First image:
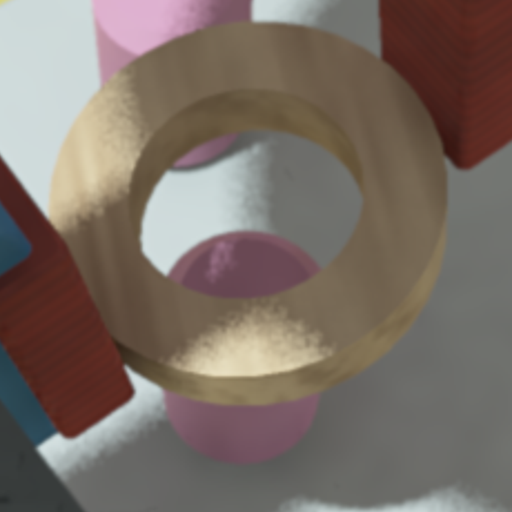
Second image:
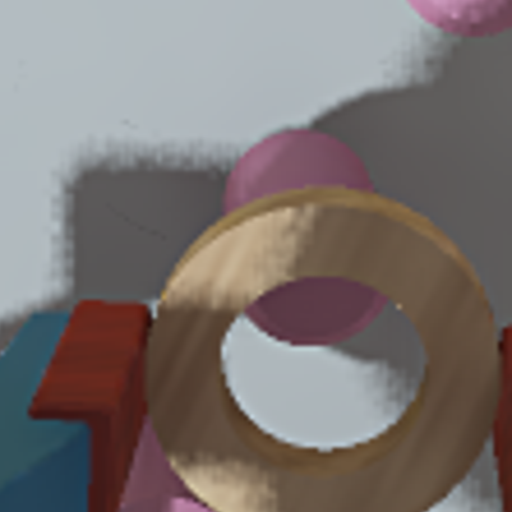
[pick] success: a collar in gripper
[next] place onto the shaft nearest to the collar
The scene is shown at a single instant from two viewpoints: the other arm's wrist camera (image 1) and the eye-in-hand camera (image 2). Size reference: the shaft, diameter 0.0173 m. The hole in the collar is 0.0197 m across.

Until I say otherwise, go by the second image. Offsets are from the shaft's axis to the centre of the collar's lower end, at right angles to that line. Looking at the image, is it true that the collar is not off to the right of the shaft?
Yes

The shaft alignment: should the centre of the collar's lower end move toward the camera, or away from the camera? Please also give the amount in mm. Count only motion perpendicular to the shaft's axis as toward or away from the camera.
toward, 0.7 mm

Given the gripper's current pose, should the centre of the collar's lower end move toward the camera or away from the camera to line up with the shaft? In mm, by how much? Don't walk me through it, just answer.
toward, 0.7 mm

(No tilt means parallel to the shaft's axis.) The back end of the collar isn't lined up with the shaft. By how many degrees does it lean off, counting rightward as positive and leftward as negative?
-5°

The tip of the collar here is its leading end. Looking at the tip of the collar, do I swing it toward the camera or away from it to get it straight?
Toward

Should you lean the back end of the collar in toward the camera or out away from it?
away
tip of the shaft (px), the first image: [247, 299]
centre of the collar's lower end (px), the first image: [253, 228]
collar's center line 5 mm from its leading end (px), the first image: [247, 200]
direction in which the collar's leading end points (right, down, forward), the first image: [0.11, 0.33, 0.94]
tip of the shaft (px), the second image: [316, 278]
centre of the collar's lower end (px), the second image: [324, 352]
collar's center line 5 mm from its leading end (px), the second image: [323, 371]
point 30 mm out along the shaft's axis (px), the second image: [345, 410]
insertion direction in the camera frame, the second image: [-0.13, -0.25, 0.96]
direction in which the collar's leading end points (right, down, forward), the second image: [-0.02, -0.17, 0.98]
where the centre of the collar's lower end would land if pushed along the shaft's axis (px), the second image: [310, 286]
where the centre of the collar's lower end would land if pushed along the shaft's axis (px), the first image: [247, 309]

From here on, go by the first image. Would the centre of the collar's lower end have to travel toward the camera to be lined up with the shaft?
no

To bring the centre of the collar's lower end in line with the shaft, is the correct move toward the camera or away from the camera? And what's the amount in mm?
away, 1.1 mm
